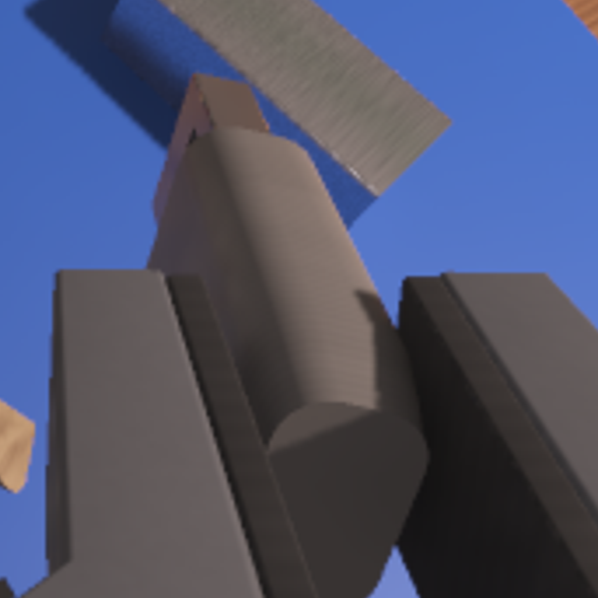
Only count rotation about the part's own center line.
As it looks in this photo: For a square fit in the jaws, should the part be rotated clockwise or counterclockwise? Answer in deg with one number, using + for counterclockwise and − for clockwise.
13
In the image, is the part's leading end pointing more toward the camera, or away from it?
Away
